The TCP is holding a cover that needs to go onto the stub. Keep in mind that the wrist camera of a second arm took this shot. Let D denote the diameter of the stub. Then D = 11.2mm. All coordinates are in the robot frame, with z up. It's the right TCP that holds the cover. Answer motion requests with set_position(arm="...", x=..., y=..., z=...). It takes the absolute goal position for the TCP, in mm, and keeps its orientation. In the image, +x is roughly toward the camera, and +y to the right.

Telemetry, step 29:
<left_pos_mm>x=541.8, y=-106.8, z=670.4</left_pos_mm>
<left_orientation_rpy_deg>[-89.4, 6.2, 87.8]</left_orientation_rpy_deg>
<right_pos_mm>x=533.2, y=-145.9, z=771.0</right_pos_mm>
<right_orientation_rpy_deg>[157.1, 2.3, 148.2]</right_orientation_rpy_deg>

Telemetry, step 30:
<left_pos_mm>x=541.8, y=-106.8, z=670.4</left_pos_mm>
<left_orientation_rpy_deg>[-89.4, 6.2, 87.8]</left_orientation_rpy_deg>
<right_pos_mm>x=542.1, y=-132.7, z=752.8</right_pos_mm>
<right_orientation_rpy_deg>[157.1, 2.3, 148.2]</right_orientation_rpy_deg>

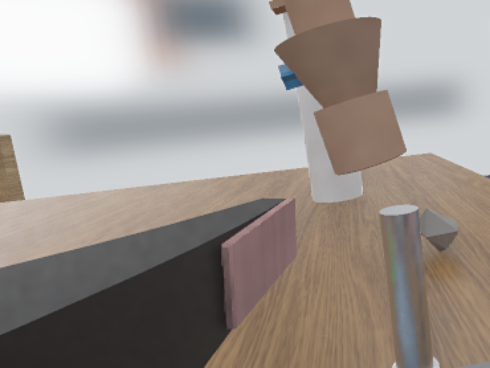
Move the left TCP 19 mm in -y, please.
set_position(arm="left", x=541.8, y=-125.8, z=670.4)
